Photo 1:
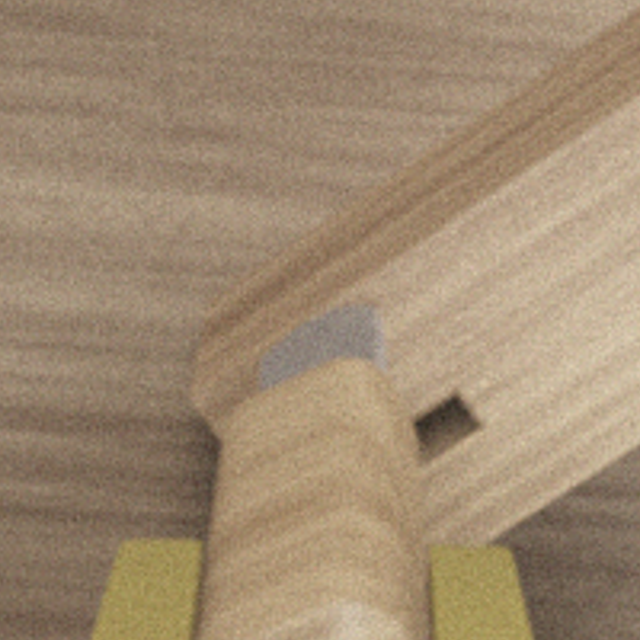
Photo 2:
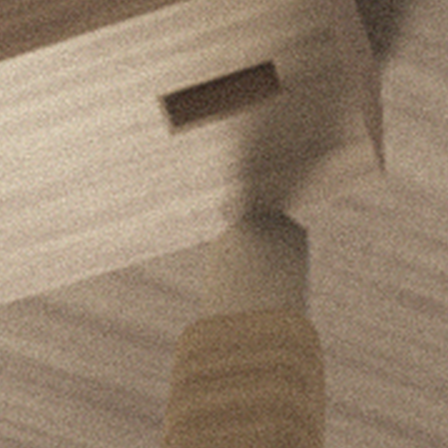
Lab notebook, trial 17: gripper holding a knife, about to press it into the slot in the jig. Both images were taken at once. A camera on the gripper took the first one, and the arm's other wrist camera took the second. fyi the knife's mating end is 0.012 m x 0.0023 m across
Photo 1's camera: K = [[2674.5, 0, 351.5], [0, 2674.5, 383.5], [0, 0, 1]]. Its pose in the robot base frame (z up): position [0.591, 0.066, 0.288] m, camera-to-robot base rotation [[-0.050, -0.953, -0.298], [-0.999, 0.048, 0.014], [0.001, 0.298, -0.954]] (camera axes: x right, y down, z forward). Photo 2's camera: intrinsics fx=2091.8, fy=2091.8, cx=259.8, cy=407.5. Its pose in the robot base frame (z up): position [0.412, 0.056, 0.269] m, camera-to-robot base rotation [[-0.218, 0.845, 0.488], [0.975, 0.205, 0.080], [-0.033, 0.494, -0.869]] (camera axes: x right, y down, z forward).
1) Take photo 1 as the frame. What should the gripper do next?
Twist the knife 9° counterclockwise, as seen from its rear end. Shift the knife 8.4 mm right and 14.1 mm to the far side. Then guide it straight in.
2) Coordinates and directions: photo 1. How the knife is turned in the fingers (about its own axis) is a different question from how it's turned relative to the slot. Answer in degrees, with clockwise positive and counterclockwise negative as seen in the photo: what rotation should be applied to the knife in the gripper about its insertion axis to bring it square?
+27°
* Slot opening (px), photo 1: (411, 451)
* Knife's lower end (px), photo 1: (324, 319)
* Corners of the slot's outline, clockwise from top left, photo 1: (340, 472), (456, 395), (482, 430), (366, 507)
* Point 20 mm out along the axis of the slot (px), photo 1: (415, 520)
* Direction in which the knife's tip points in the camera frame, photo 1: [0.00, -0.30, 0.95]
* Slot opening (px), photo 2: (222, 96)
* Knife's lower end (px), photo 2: (261, 216)
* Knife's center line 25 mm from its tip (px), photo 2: (254, 308)
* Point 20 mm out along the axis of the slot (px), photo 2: (213, 161)
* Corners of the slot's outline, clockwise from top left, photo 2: (160, 97), (272, 60), (285, 95), (173, 130)
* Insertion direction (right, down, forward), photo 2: [0.03, -0.49, 0.87]
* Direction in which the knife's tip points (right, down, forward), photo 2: [0.03, -0.49, 0.87]
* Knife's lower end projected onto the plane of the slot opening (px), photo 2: (261, 216)
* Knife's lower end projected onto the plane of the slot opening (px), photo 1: (324, 319)
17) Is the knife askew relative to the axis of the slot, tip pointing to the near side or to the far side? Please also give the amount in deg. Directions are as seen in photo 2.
0°
